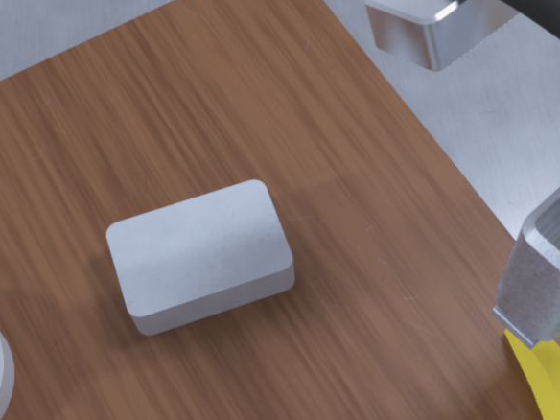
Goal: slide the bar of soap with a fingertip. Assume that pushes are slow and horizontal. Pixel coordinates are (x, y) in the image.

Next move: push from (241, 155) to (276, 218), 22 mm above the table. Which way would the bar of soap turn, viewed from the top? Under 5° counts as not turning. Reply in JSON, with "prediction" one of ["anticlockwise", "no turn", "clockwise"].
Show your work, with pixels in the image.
In the image, it goes mostly down.
The center of mass is at (202, 256). Projected to the push's height, it's at (199, 249).
The push's line passes right of the center of mass.
Pushing down, right of the center of mass, turns it clockwise.
Answer: {"prediction": "clockwise"}
